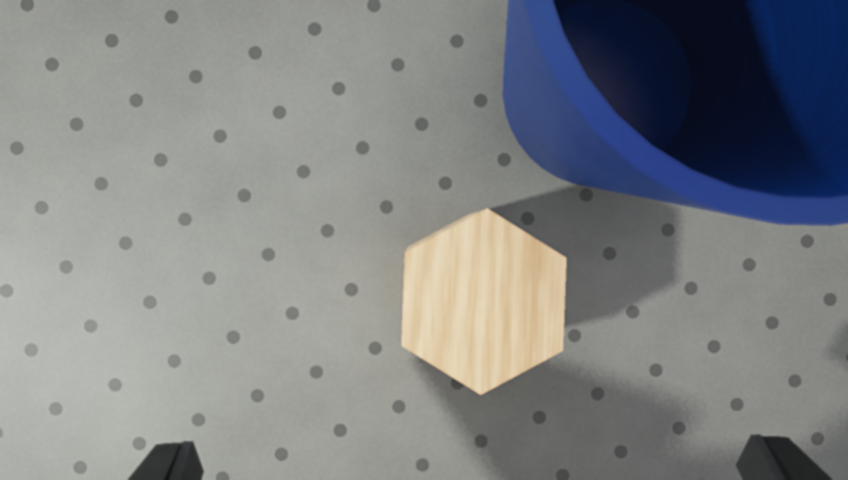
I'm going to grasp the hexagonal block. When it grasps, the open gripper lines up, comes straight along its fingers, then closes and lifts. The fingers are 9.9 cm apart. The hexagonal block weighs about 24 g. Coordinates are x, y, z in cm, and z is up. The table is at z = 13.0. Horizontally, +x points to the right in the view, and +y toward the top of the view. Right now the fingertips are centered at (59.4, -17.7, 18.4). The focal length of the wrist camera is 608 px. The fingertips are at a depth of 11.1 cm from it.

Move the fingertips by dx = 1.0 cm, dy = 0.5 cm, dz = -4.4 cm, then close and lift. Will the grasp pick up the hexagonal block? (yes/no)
no

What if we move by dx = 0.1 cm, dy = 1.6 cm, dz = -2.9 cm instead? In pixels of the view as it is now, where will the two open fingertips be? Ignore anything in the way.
(247, 339) and (678, 335)
